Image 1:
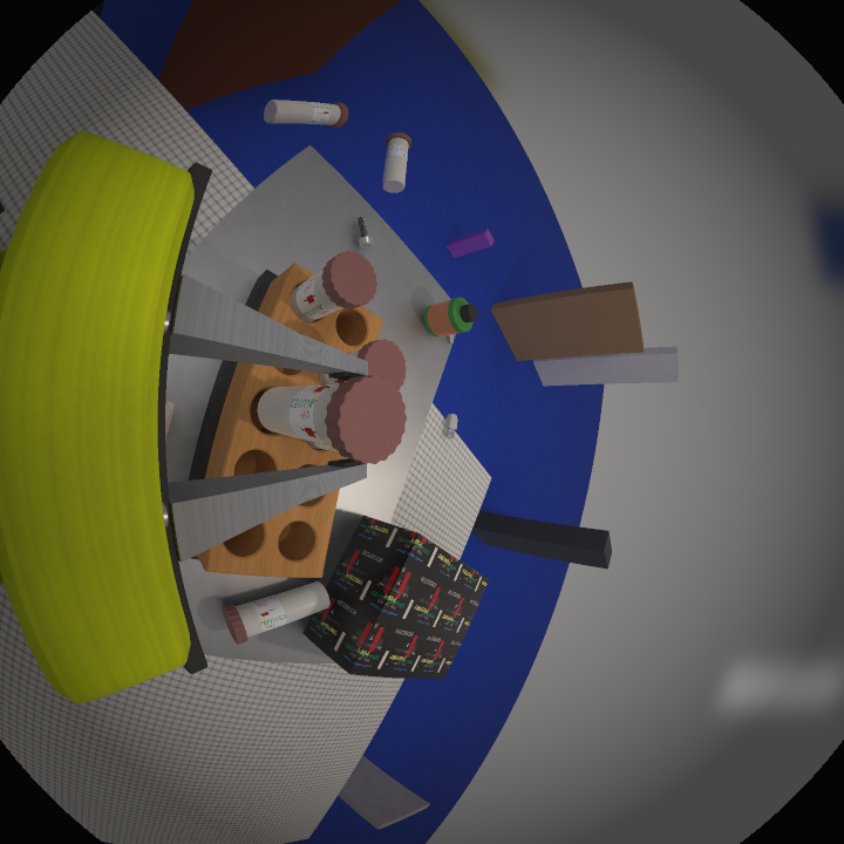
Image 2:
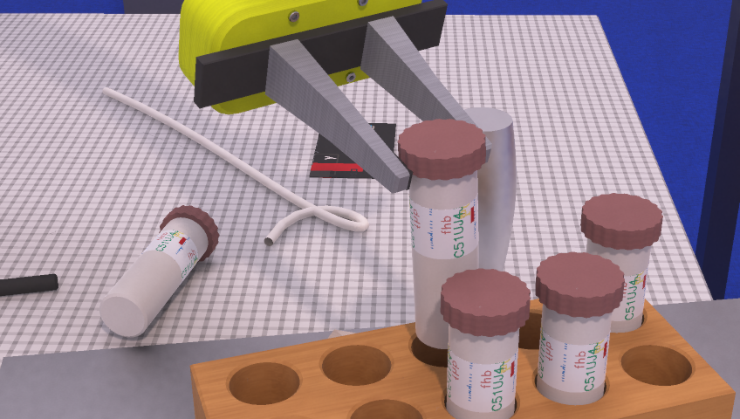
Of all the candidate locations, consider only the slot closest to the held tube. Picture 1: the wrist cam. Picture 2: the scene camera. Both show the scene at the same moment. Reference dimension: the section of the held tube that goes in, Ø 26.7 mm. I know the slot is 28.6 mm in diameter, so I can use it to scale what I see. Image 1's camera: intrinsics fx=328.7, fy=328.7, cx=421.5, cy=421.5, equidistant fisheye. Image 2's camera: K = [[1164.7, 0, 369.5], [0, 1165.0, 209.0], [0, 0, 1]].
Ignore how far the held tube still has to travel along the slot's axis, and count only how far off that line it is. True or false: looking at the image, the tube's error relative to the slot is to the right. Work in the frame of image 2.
True
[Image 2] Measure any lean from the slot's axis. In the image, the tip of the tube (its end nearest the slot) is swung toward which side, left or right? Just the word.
right
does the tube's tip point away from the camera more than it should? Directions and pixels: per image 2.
yes
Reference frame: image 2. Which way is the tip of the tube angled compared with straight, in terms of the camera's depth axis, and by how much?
Away from the camera, 2°
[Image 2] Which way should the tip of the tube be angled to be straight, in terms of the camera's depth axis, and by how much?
Toward the camera, 2°
